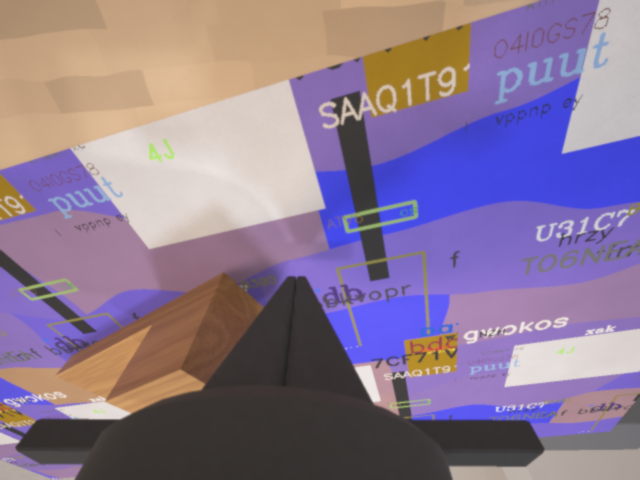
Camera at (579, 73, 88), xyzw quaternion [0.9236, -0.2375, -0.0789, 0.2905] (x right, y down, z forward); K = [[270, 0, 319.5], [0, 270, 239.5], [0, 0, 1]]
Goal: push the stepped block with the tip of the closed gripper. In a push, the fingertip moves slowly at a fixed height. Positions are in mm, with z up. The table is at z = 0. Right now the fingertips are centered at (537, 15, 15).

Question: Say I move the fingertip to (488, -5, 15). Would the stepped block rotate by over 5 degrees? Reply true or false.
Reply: true

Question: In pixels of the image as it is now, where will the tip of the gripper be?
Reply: (230, 347)

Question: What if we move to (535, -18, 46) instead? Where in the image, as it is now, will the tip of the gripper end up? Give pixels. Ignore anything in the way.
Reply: (337, 408)
